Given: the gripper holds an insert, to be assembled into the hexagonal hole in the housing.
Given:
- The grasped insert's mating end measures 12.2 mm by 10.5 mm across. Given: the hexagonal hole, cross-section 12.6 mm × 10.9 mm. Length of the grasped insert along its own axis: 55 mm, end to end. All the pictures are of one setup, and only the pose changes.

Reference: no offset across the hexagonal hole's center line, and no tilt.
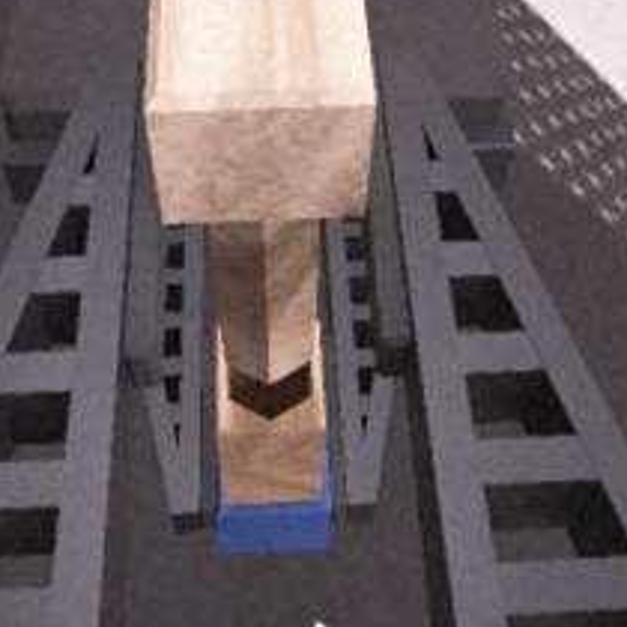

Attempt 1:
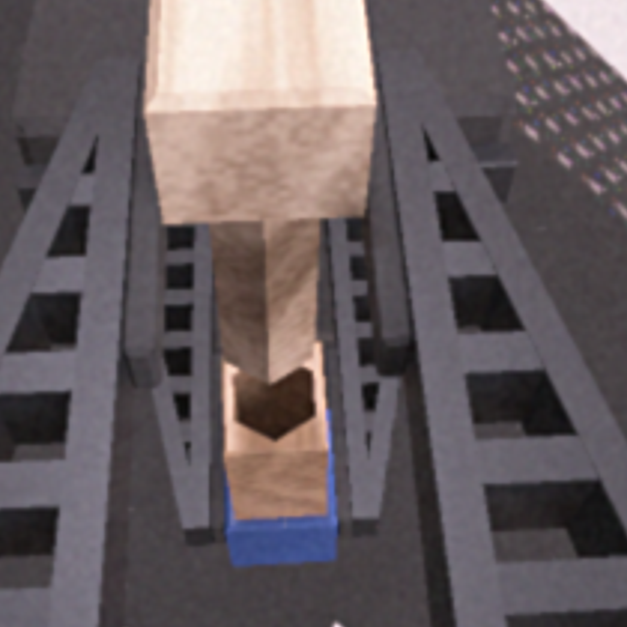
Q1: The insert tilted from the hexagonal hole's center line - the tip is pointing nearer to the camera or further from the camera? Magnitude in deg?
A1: 0 deg

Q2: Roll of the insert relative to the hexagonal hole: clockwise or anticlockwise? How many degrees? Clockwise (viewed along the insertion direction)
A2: 0 deg

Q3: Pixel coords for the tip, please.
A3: (268,336)

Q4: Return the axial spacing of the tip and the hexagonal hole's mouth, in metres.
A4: 0.0171 m

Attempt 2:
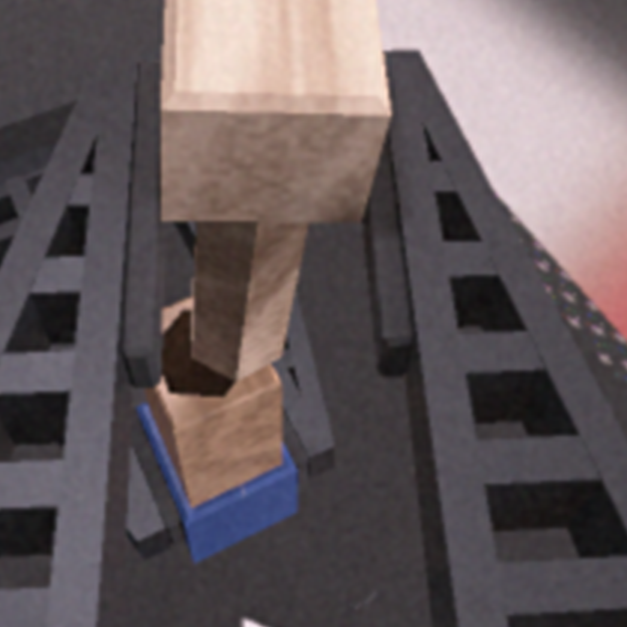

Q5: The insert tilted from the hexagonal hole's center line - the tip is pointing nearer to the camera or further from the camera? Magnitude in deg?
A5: Further, 1 deg

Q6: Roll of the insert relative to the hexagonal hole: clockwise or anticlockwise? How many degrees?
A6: Clockwise, 23 deg

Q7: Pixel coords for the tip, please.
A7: (236,333)

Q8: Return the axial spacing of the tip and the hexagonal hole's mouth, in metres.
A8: 0.0007 m

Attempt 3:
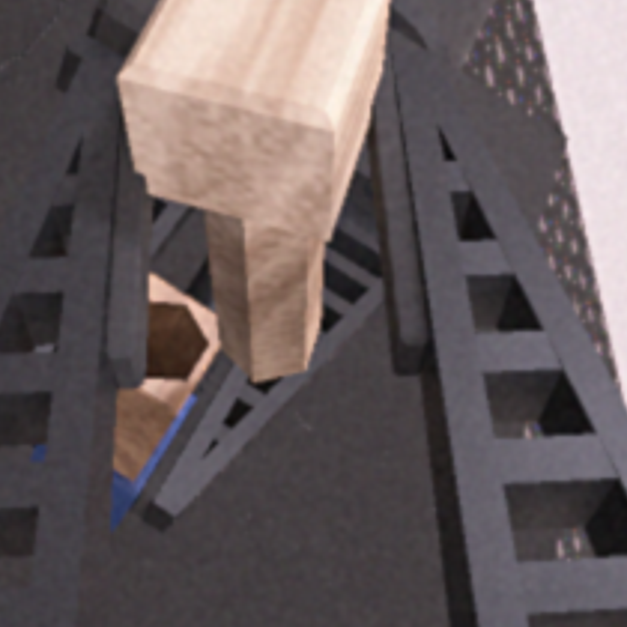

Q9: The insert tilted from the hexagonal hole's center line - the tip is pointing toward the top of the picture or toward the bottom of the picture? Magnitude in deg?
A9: 0 deg

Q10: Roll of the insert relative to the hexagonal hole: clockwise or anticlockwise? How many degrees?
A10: Anticlockwise, 9 deg

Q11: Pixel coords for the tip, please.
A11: (270,336)

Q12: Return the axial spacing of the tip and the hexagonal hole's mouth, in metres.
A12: 0.0151 m

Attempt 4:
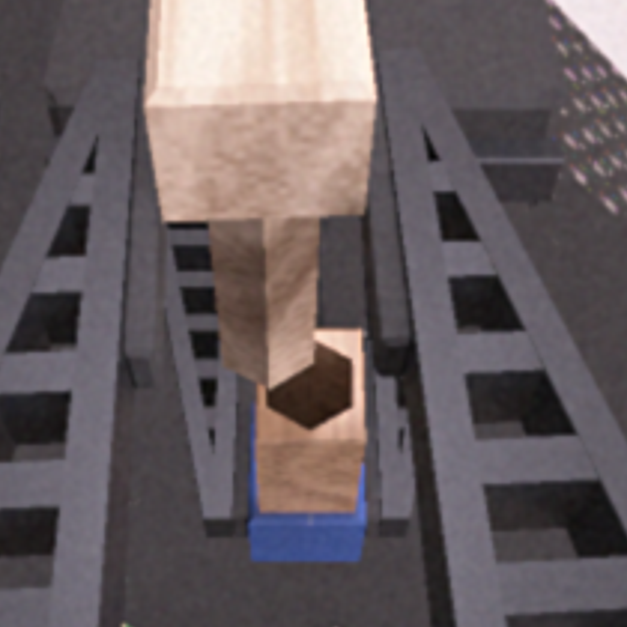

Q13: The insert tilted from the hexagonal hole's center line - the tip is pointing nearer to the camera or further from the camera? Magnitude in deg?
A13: Nearer, 1 deg

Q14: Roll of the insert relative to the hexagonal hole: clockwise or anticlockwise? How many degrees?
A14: Anticlockwise, 3 deg

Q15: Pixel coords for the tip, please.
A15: (267,340)

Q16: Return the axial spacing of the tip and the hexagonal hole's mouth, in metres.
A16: 0.0094 m
